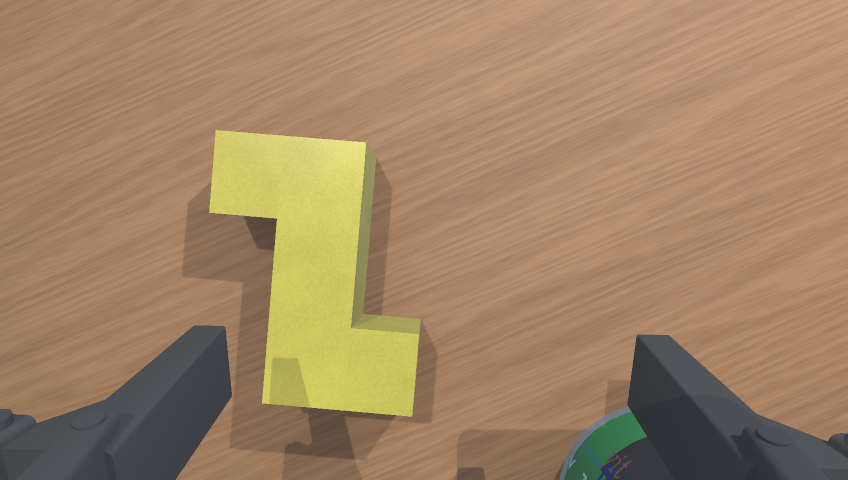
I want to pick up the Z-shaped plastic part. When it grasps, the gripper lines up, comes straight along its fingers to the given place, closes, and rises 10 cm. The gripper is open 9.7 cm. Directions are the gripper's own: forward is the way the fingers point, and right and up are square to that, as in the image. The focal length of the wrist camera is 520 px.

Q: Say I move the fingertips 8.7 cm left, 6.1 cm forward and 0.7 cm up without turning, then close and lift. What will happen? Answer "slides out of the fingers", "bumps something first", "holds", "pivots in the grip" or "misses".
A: bumps something first

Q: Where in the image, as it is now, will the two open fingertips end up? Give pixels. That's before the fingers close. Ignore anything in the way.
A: (46, 254) and (319, 259)

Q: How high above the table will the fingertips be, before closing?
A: 0.9 cm
